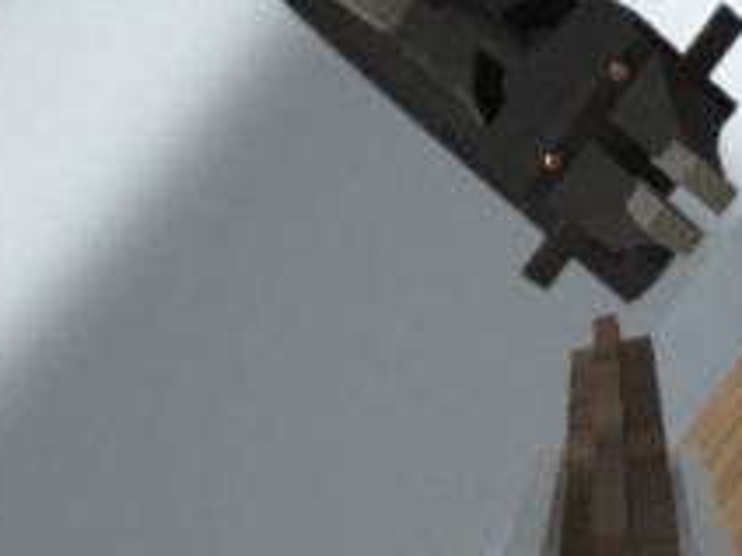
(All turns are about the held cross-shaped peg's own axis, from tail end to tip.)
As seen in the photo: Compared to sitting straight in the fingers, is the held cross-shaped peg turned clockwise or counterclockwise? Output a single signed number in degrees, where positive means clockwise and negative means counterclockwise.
-12
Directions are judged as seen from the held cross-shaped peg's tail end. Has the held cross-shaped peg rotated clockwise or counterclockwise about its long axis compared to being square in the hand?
Counterclockwise
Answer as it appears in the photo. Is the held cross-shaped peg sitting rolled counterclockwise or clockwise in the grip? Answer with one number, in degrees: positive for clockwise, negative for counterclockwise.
-12
